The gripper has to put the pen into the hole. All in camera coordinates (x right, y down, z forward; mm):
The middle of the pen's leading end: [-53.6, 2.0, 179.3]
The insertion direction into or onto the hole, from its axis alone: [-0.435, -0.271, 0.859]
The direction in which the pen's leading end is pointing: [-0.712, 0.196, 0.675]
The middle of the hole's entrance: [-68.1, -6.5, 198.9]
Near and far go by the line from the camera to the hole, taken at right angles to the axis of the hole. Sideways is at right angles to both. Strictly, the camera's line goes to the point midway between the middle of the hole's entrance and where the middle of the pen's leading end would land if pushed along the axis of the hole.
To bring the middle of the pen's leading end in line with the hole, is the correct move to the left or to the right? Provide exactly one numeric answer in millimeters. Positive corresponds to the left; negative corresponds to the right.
3
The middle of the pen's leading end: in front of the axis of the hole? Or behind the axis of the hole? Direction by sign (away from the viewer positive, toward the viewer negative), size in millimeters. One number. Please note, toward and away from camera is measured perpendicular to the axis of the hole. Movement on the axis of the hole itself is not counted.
4
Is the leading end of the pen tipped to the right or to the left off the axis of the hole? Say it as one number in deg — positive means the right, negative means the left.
-31
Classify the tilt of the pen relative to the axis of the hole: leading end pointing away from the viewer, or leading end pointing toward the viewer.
away
